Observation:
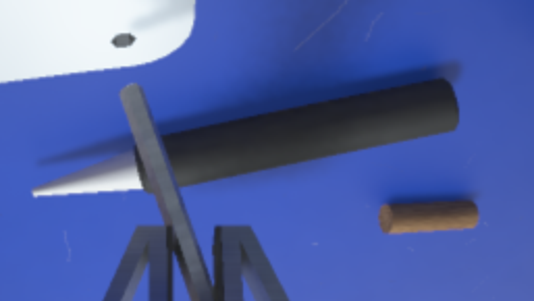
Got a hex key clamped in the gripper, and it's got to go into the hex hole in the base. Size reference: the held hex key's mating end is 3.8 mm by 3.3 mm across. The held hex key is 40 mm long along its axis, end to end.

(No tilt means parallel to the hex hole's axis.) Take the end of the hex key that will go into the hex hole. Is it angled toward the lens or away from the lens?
Toward the lens

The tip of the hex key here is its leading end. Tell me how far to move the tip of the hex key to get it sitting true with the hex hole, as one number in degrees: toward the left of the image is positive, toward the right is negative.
-10°

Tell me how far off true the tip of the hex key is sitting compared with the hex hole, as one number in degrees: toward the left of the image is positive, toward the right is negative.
10°
